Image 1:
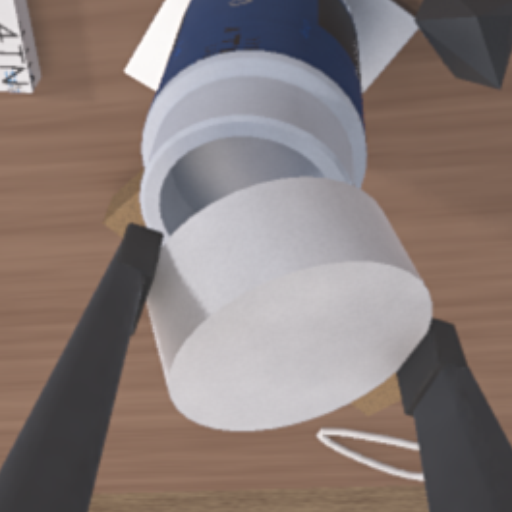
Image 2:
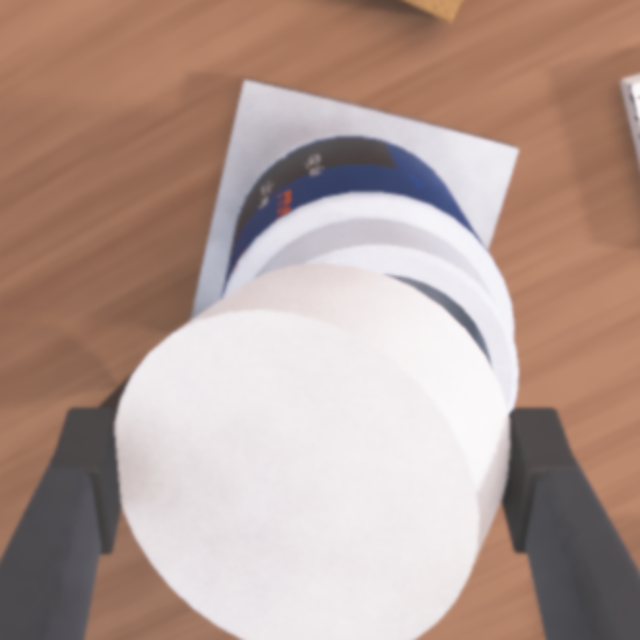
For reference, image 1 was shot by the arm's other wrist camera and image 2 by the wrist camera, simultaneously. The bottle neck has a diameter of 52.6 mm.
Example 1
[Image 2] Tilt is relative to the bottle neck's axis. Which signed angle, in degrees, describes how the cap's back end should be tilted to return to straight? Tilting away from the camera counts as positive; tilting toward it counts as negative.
+4°
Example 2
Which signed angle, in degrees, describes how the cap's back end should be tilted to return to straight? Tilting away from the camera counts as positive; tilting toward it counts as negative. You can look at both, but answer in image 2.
+4°
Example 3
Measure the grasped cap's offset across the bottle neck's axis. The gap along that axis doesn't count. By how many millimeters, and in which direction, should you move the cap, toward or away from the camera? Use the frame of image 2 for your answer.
1.4 mm away from the camera
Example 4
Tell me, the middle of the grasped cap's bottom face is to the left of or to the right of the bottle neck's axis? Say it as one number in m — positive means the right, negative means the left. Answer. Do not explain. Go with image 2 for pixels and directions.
-0.0070
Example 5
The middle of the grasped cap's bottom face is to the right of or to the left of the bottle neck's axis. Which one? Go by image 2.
Left
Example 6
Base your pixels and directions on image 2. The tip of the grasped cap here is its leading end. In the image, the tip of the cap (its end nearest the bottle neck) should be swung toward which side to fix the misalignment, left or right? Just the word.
left
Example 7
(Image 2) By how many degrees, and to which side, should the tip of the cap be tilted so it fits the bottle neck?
22° to the left
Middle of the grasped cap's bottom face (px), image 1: (270, 272)
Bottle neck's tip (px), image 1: (247, 212)
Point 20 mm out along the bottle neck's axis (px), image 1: (240, 267)
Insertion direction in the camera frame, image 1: [0.05, -0.67, 0.74]
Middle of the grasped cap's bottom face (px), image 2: (339, 431)
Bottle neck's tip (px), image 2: (374, 387)
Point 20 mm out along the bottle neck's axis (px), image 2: (383, 438)
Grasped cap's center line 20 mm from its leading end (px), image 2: (293, 488)
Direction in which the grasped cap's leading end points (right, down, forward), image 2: [0.37, -0.39, 0.84]
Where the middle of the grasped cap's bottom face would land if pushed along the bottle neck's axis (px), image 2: (334, 386)
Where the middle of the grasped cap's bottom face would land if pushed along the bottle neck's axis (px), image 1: (274, 222)
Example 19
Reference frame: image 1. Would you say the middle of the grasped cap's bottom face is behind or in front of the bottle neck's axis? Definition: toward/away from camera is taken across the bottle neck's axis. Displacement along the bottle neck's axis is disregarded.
Behind
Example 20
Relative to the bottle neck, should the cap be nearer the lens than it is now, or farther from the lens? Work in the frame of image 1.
Nearer
